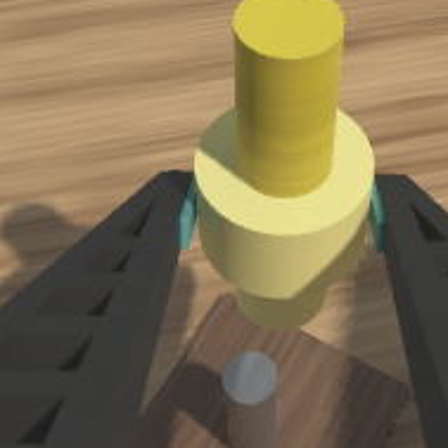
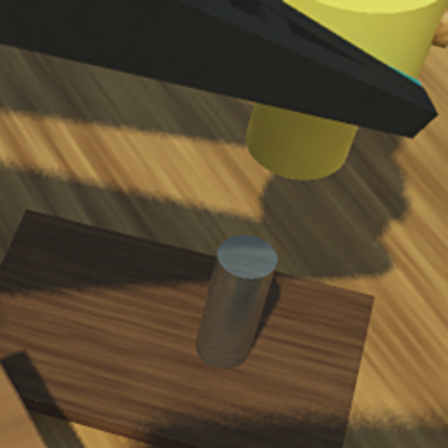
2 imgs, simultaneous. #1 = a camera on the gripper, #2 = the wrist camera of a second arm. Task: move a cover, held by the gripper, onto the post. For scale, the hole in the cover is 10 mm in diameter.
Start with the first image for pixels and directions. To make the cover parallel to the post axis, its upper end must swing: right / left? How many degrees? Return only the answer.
left, 1°
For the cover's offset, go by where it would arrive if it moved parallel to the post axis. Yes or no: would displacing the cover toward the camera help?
No
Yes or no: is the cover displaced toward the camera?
Yes
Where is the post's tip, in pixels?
(250, 377)
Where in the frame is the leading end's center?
(280, 289)
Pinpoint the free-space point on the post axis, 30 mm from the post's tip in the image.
(244, 278)
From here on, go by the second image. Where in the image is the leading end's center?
(295, 145)
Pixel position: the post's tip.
(247, 256)
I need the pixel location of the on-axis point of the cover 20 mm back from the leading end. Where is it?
(336, 21)
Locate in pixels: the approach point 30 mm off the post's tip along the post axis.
(289, 103)
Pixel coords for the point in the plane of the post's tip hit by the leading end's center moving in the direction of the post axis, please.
(256, 282)
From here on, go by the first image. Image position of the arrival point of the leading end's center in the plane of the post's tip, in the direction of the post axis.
(281, 378)
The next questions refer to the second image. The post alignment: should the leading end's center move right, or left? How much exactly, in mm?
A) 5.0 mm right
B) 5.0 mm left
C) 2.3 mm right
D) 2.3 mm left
D
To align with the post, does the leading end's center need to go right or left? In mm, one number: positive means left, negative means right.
+2.3
